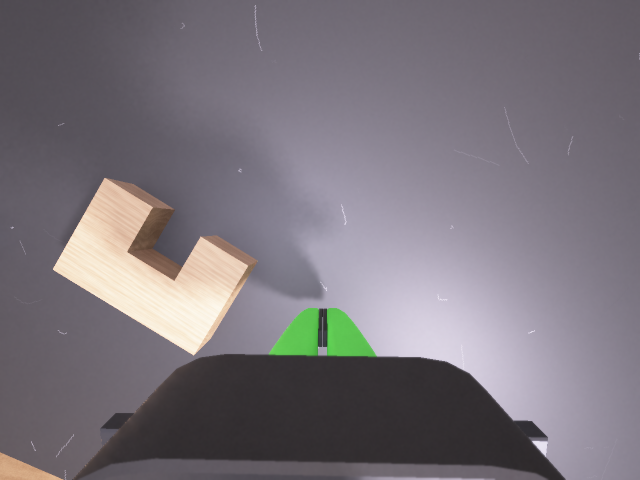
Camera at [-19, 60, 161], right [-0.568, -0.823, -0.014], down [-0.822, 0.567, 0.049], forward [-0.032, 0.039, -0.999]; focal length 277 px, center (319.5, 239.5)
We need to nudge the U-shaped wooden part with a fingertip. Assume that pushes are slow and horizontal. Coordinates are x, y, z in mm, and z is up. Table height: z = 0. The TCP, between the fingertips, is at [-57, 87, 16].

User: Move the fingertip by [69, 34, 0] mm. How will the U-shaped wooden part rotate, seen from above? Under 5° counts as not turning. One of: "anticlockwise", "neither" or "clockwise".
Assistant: anticlockwise

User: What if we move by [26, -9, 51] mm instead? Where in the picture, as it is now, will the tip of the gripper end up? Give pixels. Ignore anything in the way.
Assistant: [300, 285]

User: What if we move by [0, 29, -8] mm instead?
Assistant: [280, 339]
